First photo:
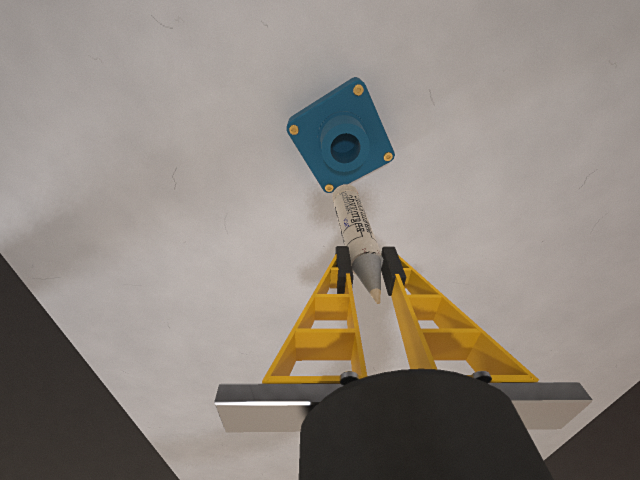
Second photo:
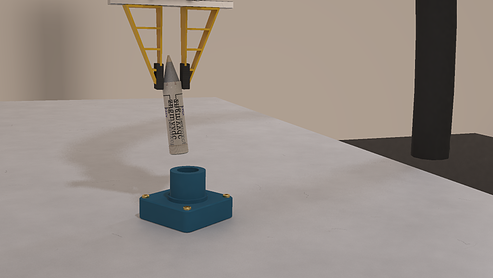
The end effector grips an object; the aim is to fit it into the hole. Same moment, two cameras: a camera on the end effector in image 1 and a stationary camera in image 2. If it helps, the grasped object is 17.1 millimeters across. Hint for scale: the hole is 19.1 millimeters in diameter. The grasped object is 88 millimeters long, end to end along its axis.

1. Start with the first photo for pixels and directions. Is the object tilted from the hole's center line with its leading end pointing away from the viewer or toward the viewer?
Toward
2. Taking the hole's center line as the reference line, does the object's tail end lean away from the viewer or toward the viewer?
Away
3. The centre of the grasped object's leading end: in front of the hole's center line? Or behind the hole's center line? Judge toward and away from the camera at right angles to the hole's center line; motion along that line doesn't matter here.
Behind
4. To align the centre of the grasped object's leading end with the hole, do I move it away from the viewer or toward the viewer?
Toward
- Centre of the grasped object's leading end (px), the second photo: (179, 153)
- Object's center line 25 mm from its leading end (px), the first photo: (351, 217)
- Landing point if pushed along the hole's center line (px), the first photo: (343, 189)
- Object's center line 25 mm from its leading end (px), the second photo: (176, 125)
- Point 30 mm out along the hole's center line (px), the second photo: (187, 135)
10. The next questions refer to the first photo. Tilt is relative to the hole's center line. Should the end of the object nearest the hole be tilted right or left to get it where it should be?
right
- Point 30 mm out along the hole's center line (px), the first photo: (350, 166)
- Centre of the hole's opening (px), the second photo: (187, 169)
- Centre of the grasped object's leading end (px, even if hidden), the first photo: (344, 194)
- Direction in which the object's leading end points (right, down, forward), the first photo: [-0.10, -0.65, 0.75]
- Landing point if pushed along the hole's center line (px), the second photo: (179, 163)
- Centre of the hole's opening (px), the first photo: (345, 148)
